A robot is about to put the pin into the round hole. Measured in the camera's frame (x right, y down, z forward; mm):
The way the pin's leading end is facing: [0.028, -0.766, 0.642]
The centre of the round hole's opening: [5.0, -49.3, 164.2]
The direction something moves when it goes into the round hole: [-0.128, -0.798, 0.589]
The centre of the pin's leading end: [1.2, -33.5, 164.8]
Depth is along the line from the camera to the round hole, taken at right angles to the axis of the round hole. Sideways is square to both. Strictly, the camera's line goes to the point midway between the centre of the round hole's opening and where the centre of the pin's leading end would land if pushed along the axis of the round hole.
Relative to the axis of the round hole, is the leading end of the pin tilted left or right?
Right
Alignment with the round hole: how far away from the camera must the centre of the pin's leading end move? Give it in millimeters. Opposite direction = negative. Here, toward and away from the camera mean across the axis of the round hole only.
-9
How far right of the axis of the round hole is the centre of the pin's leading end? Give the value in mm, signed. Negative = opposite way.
-7
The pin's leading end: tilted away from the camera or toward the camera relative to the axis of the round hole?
Away
